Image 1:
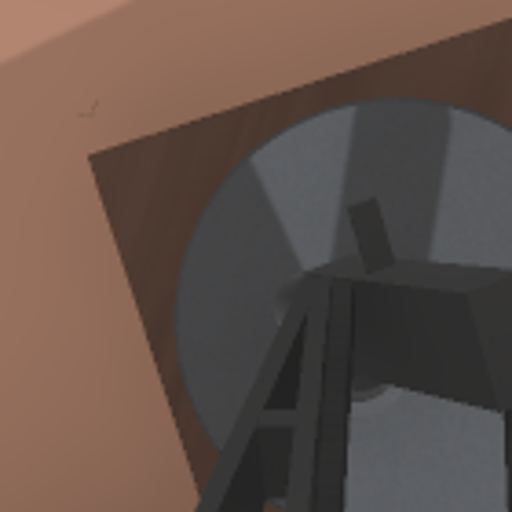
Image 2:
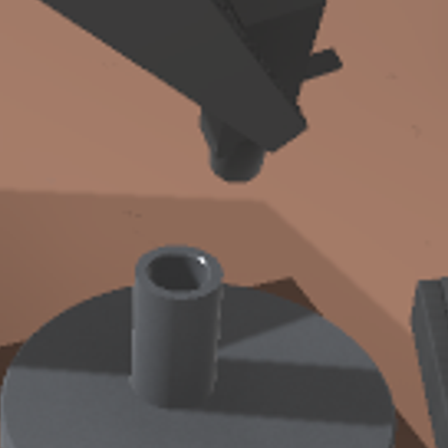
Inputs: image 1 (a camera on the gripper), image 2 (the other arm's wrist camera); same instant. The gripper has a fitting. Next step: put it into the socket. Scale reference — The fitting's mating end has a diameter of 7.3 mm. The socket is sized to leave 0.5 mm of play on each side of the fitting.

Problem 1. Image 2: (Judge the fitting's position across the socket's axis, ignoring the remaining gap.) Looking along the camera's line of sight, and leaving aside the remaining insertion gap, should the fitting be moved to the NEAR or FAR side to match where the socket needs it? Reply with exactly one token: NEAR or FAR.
NEAR
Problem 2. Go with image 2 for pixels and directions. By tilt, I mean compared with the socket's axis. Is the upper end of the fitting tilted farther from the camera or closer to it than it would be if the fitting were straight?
closer
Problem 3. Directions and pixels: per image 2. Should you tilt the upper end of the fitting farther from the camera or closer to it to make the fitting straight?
farther
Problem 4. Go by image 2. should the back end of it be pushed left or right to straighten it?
left
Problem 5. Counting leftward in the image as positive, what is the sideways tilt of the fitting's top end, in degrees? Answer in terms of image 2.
-4°
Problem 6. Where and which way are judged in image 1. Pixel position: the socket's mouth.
[357, 362]
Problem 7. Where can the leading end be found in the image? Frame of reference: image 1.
[305, 306]
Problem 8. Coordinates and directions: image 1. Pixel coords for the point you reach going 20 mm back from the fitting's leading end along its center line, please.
[396, 321]
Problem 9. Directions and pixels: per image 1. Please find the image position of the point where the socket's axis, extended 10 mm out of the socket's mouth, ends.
[351, 372]
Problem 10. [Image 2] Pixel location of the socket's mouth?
[178, 271]
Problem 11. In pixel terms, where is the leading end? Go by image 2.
[235, 160]
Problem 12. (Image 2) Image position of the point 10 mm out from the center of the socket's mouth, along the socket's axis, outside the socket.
[182, 212]
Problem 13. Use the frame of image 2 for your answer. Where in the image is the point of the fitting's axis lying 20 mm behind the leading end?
[253, 84]
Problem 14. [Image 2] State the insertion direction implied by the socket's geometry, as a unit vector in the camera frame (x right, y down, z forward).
[-0.01, 0.80, 0.60]
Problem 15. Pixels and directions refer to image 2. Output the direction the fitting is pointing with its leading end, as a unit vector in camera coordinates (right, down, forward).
[-0.03, 0.41, 0.91]
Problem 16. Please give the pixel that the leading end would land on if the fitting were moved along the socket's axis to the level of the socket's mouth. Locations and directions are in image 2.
[228, 250]
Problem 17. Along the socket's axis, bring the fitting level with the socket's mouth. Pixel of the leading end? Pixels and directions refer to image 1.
[317, 297]
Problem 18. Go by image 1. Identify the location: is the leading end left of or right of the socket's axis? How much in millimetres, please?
4.4 mm left
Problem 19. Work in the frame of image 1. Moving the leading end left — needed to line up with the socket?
No
